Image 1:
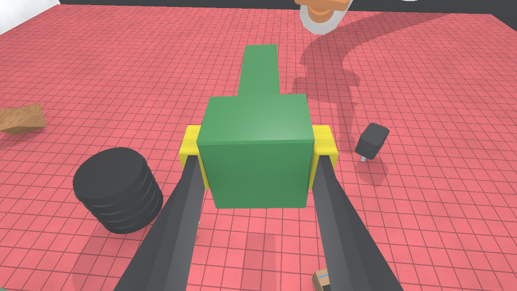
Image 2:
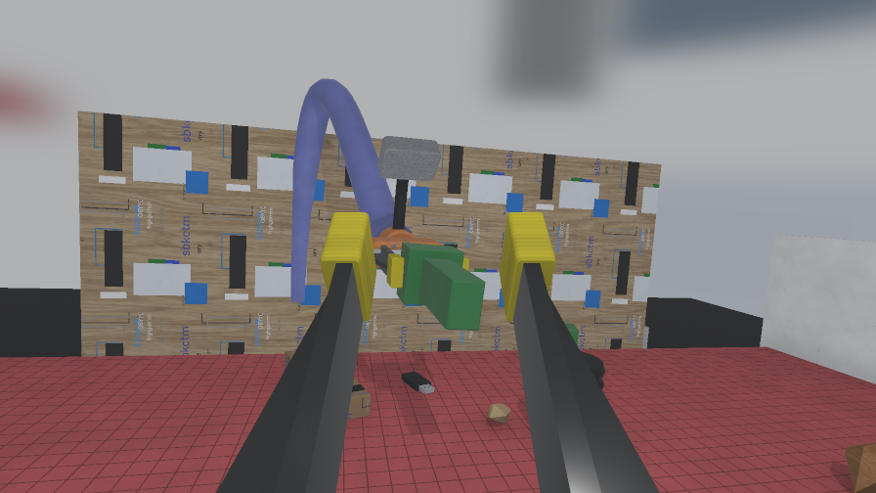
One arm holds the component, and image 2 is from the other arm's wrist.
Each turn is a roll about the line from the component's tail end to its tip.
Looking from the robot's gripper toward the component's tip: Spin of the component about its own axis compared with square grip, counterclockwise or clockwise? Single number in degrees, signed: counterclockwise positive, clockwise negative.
3
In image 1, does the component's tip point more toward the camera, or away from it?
Away
